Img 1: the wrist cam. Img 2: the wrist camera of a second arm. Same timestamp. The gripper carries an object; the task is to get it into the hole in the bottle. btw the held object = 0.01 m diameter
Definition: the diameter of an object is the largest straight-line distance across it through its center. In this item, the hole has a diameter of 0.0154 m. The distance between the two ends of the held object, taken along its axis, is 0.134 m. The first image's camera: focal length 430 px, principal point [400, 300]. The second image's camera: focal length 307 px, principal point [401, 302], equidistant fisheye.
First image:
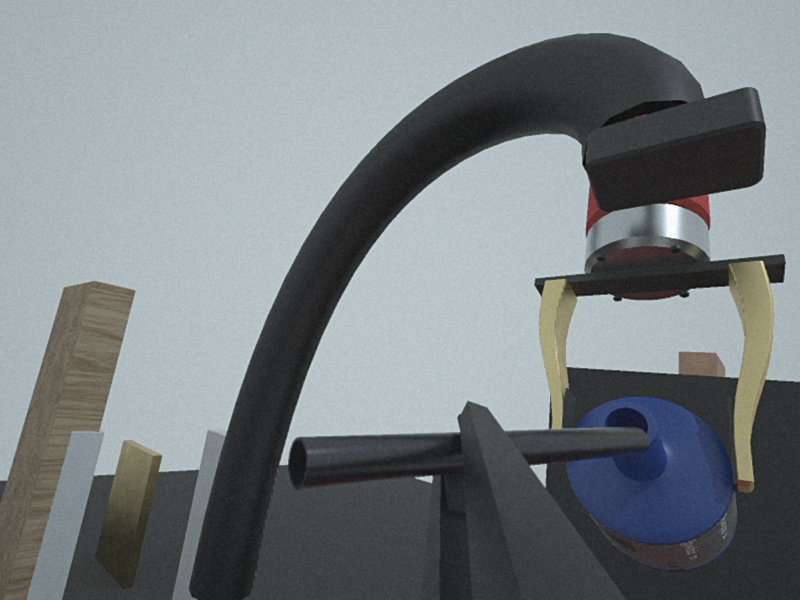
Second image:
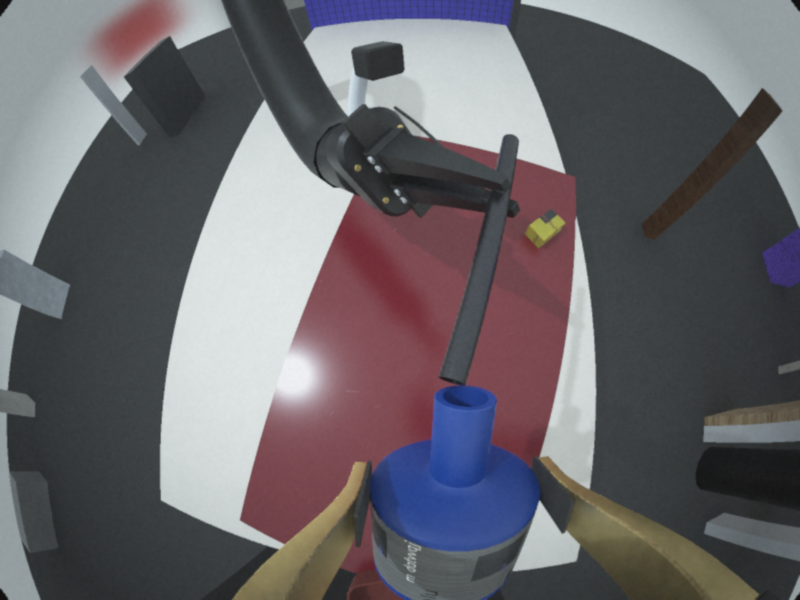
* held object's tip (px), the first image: [635, 440]
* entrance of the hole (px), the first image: [625, 425]
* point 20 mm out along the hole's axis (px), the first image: [615, 400]
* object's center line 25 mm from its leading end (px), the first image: [598, 442]
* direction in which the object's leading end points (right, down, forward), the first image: [0.81, 0.15, 0.56]
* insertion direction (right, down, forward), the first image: [0.50, 0.62, 0.60]
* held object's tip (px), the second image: [451, 381]
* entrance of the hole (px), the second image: [465, 396]
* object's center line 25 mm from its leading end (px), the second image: [470, 316]
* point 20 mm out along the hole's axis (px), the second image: [470, 338]
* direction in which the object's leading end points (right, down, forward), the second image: [-0.33, 0.88, -0.34]
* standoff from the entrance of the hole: 2.9 mm
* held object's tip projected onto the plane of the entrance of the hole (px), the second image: [451, 388]
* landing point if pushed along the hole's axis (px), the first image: [636, 443]

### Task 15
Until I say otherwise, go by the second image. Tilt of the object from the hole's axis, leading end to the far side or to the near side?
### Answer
near side

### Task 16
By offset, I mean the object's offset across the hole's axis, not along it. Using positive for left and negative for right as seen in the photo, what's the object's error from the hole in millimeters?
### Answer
+5.1 mm

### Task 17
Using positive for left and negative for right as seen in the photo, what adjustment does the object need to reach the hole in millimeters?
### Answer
-5.1 mm

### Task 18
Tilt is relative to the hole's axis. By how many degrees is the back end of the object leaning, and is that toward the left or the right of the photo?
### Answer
13°, toward the right.

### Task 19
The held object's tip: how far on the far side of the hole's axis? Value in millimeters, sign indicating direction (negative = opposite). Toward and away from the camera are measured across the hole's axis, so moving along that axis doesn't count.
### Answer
6.2

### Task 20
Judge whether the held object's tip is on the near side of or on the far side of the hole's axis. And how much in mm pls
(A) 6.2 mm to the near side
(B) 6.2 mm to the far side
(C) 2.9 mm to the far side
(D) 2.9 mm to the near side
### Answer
B

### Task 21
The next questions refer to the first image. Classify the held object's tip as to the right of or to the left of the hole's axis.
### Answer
right

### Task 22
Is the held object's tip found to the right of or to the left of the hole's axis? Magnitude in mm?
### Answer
1.0 mm right
